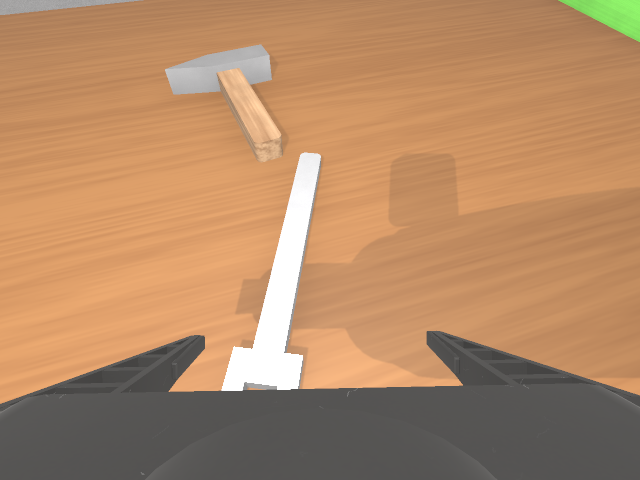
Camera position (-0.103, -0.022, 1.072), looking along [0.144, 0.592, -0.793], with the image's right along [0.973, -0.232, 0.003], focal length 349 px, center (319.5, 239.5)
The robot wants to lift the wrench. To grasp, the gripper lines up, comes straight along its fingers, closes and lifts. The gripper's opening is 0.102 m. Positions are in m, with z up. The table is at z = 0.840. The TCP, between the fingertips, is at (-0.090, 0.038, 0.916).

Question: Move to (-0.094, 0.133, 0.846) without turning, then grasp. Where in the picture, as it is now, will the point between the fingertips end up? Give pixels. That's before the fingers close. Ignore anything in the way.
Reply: (283, 261)

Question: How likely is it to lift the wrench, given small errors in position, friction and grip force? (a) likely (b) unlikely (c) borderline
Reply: a
